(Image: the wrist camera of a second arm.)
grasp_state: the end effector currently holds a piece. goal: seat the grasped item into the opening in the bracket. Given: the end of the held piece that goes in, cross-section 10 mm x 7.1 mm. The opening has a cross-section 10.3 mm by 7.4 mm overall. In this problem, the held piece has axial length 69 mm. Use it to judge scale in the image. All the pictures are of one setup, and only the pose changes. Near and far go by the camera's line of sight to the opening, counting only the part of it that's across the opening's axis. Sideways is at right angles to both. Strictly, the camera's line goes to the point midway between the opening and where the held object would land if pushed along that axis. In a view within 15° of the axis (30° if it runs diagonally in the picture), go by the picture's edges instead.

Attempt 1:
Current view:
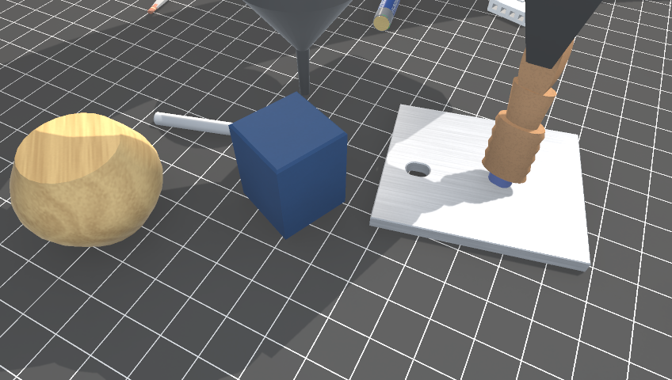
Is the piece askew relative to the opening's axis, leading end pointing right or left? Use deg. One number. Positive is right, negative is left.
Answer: 2
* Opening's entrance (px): [418, 169]
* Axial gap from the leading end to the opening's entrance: 0.4 mm

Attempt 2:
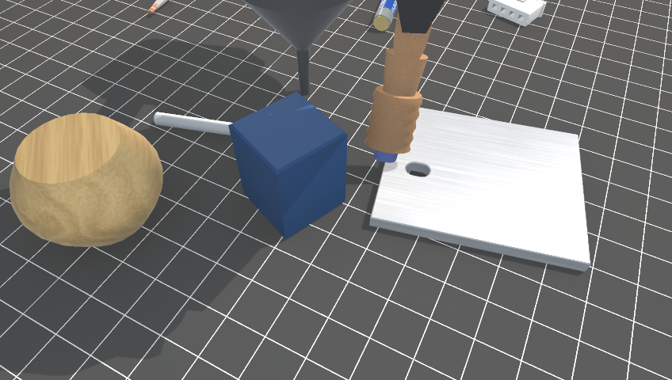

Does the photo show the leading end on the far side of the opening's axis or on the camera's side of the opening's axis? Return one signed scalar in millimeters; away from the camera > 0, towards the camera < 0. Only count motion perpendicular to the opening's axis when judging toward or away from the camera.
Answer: 1.1

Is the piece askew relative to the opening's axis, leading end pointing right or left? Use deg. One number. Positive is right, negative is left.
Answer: -3
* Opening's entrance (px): [418, 169]
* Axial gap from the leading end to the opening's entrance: 2.8 mm

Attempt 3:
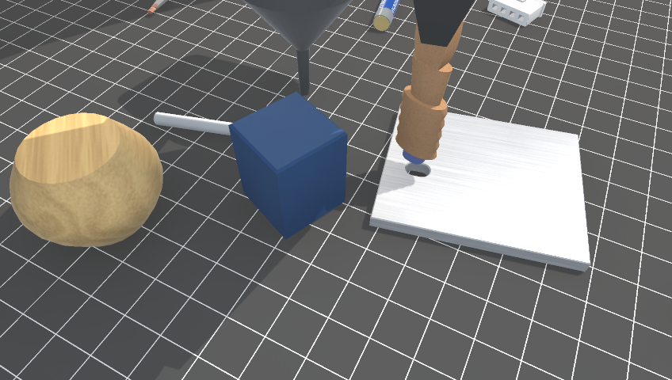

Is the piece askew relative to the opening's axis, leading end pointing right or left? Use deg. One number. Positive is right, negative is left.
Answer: 0
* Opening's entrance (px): [418, 169]
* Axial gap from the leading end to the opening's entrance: 6.9 mm

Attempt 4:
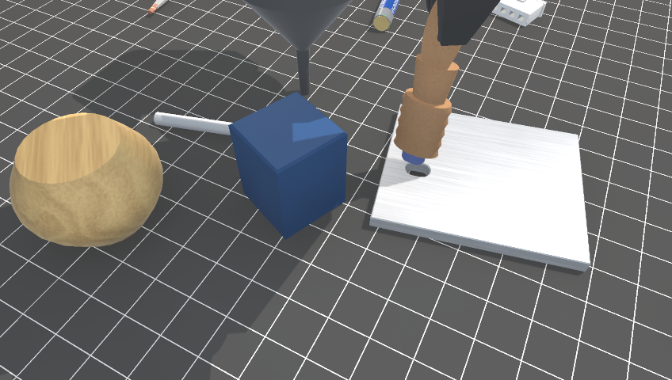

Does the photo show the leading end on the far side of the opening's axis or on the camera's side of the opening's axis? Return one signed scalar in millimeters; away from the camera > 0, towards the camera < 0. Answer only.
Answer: 1.4

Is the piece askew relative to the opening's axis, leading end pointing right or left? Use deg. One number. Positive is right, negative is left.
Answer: -2
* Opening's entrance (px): [418, 169]
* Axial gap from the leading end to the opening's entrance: 4.7 mm

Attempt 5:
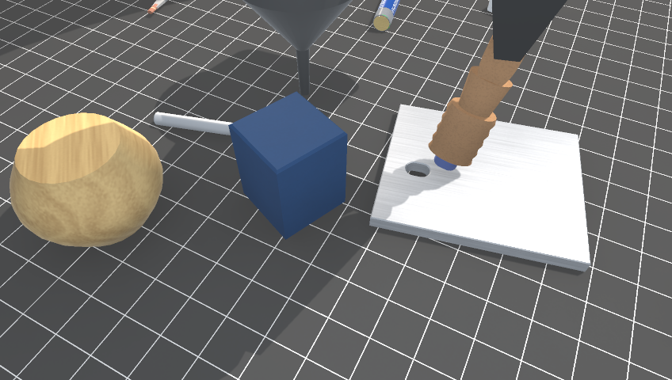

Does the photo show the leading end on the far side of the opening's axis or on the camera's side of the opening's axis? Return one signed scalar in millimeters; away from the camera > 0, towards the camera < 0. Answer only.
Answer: 5.0

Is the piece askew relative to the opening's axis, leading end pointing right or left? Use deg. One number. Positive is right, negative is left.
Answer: -9
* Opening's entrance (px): [418, 169]
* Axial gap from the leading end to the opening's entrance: 1.9 mm

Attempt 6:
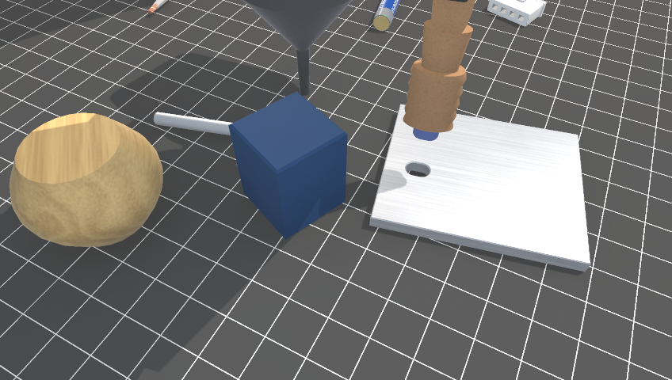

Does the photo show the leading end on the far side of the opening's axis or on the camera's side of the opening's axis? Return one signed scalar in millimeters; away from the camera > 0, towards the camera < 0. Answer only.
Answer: 0.0

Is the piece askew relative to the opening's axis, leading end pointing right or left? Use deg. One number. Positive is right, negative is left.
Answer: 0
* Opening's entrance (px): [418, 169]
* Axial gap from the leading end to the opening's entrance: 20.5 mm

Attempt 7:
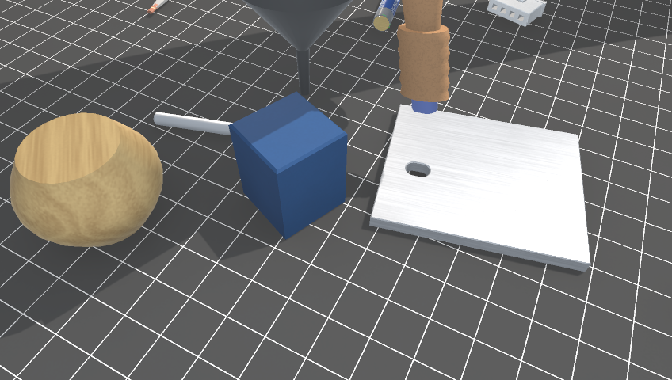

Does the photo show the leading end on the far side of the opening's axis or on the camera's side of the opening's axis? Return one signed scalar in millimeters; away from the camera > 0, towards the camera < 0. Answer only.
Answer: 3.0

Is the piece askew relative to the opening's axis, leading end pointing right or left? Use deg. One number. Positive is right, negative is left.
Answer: 11
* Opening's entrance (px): [418, 169]
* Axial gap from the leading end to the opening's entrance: 30.5 mm

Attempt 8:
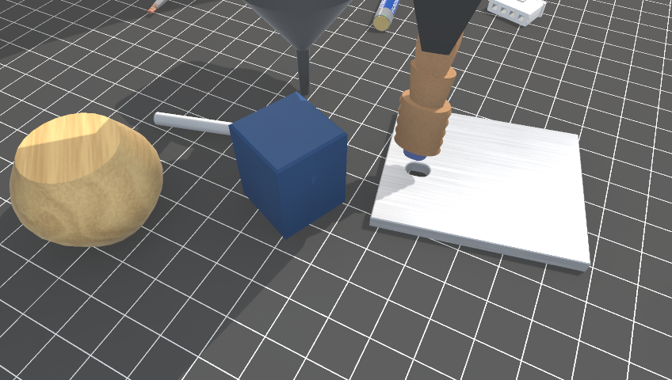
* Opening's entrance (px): [418, 169]
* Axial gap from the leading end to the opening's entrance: 9.3 mm
